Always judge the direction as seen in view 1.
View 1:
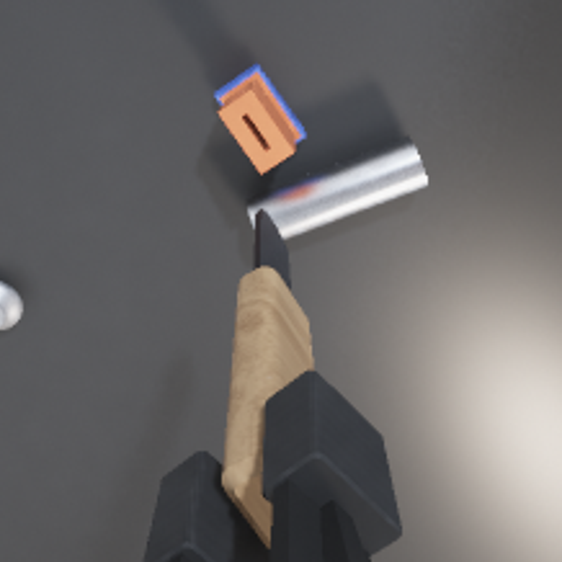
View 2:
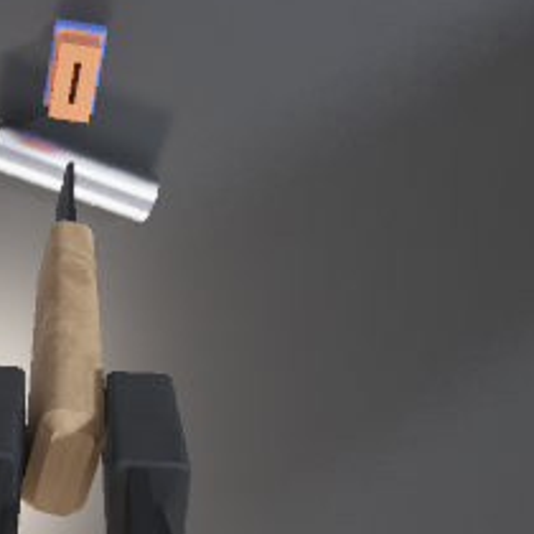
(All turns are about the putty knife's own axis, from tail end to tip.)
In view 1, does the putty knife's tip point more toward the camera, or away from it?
away

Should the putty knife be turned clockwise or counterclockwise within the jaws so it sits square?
counterclockwise
